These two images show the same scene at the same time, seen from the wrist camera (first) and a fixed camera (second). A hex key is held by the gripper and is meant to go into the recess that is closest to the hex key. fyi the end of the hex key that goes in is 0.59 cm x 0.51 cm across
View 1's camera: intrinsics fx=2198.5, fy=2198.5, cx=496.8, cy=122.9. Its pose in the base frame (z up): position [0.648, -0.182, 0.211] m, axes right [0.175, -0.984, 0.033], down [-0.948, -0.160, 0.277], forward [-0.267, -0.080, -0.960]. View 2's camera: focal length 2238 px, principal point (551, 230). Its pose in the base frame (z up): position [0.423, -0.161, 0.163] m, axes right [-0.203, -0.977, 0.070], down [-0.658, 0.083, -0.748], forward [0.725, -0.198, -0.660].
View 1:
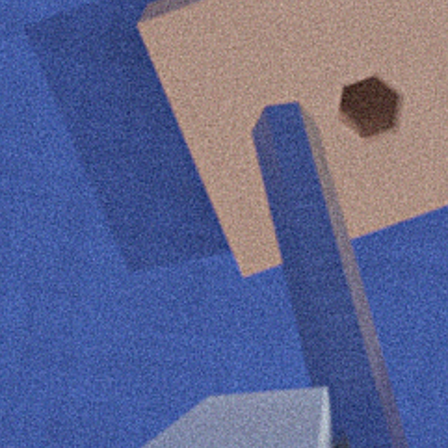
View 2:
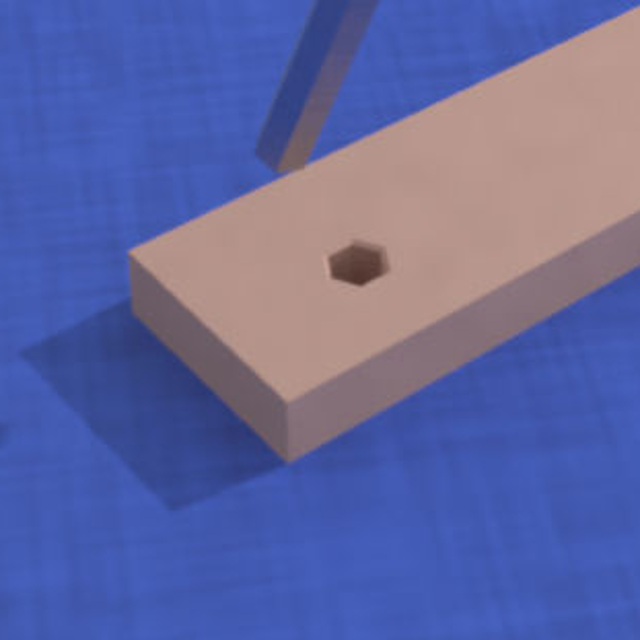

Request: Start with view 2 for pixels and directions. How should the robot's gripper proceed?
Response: Swing the hex key's back end 15 degrees left and 13 degrees away from the camera, pivoting on its tip. Turn it 16 degrees counterclockwise, as seen from its back end. Move the hex key 8 mm right. Then guide it straight in.
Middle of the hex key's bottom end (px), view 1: (283, 125)
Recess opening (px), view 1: (368, 108)
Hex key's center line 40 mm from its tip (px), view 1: (358, 413)
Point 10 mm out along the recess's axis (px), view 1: (365, 138)
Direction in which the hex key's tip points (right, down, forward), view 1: [-0.22, -0.53, 0.82]
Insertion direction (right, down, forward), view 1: [-0.03, -0.28, 0.96]
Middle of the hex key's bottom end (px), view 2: (280, 152)
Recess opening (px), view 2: (356, 261)
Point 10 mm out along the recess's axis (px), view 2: (357, 187)
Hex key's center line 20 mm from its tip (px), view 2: (336, 23)
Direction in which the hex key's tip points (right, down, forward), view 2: [-0.35, 0.56, 0.75]
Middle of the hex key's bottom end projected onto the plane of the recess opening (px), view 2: (281, 260)
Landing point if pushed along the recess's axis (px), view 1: (292, 83)
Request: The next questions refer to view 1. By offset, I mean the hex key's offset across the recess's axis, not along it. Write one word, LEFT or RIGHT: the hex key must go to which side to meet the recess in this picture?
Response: RIGHT
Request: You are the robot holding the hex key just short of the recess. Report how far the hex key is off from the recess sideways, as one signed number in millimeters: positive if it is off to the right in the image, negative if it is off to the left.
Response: -7 mm
